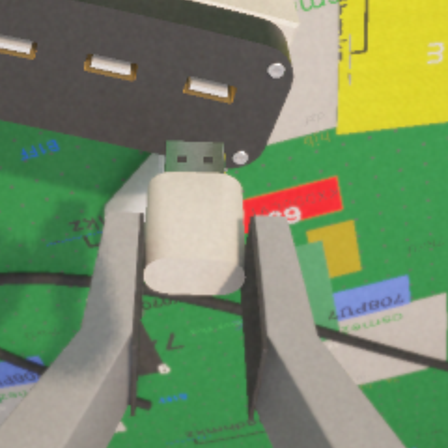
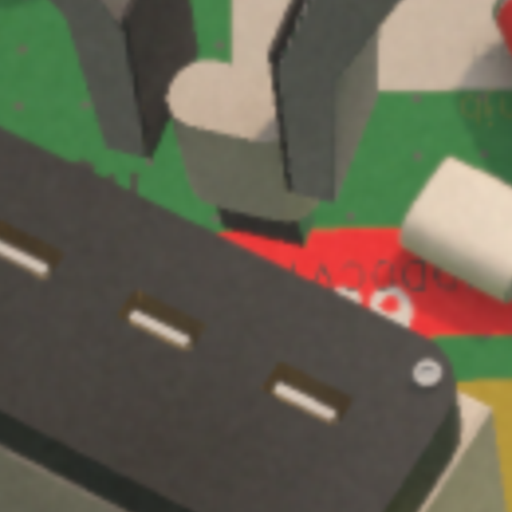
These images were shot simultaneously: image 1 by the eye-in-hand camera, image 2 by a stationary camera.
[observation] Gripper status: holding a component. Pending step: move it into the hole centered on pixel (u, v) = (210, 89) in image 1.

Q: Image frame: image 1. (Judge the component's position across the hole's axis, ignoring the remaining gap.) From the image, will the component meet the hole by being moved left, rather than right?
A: No
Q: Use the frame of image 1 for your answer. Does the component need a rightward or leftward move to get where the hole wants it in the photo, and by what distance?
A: Rightward, 3.9 mm
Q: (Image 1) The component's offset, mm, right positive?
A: -3.9 mm
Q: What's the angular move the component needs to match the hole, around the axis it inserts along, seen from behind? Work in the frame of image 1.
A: 13 degrees clockwise
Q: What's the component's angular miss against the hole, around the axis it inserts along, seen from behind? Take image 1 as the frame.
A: 13 degrees counterclockwise
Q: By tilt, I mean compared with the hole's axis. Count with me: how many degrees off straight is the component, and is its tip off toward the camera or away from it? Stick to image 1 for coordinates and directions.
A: 2 degrees, toward the camera.
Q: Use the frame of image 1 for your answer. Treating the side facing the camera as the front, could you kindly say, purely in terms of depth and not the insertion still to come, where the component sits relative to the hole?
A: In front of it
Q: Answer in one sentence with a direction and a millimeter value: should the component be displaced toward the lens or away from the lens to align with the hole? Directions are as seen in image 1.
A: It should be displaced 7.8 mm away from the lens.
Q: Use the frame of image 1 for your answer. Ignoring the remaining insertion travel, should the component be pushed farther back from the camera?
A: Yes.
